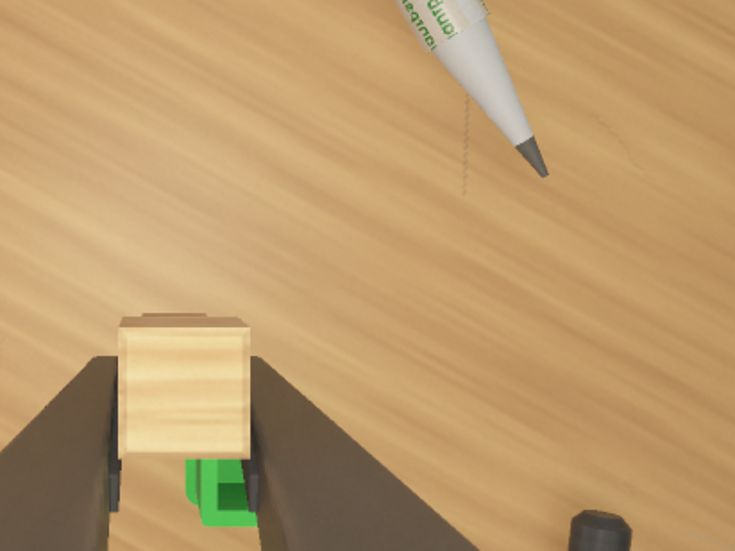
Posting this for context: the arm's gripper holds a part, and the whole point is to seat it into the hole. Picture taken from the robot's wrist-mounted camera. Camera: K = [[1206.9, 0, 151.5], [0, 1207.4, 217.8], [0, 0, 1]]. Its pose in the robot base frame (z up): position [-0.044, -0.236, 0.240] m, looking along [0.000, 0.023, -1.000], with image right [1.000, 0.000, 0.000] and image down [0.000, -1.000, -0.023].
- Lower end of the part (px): (173, 343)
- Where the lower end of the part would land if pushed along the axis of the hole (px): (173, 343)
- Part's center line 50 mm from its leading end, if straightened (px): (180, 374)
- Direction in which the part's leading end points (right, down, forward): [0.00, 0.02, 1.00]
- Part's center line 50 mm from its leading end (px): (180, 374)
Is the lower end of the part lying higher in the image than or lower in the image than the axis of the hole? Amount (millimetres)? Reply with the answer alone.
Higher, 23.5 mm
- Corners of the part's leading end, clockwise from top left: (142, 312), (204, 312), (204, 375), (142, 375)
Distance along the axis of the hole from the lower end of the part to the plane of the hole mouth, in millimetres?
Can't tell exactly when looking along the axis: probably 0 to 16 mm. A side view would settle it.
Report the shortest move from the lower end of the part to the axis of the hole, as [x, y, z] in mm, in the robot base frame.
[13.3, -23.5, 0.0]
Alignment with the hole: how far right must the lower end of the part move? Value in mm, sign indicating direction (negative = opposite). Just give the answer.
13.3
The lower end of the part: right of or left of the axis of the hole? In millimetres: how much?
Left, 13.3 mm
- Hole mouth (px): (249, 478)
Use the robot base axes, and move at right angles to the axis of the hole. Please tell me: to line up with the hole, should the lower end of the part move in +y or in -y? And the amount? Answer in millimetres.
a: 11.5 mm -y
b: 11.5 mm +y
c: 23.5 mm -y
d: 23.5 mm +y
c
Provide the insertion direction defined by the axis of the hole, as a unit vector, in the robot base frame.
[0.00, 0.00, -1.00]
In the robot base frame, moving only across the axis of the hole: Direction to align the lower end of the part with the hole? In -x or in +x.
+x
